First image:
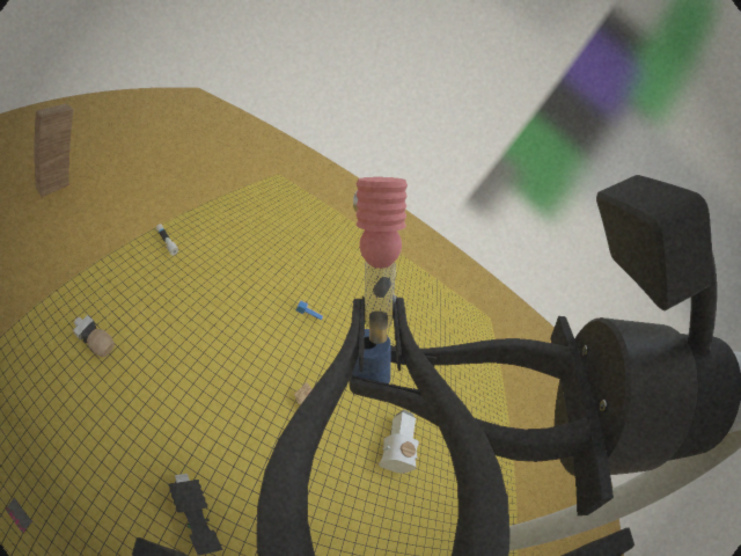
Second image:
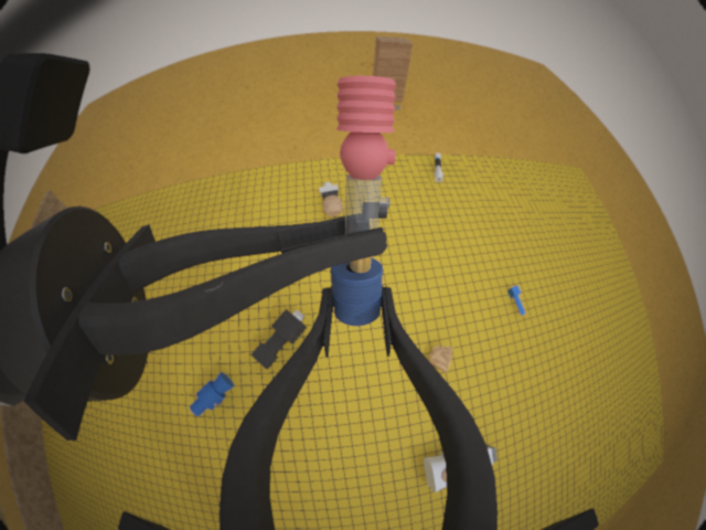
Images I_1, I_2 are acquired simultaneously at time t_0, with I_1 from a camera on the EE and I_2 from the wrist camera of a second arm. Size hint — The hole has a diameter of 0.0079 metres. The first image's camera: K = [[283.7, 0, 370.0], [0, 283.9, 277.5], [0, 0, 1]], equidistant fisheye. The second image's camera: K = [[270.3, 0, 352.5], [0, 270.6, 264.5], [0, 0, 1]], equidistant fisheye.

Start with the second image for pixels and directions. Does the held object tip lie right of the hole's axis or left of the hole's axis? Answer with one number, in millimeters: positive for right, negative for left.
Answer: 1
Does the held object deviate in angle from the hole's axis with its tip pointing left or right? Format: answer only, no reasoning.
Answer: Left
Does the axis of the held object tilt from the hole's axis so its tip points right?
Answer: No
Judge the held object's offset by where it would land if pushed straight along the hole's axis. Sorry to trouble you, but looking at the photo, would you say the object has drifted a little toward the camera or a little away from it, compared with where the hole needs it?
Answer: toward
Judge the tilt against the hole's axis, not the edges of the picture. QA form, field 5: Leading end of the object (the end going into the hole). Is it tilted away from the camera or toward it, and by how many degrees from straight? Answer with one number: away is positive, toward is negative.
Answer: 2°
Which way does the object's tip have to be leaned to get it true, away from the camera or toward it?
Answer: Toward
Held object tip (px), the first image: (378, 338)
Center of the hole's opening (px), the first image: (367, 342)
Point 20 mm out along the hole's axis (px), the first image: (364, 303)
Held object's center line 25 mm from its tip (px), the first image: (379, 286)
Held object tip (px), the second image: (360, 267)
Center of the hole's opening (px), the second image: (356, 266)
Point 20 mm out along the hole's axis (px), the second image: (356, 218)
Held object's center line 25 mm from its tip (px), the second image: (362, 204)
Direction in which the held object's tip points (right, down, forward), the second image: [-0.02, 0.84, 0.54]
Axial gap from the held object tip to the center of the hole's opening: 2 mm
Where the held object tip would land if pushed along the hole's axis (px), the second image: (360, 272)
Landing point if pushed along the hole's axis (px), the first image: (378, 342)
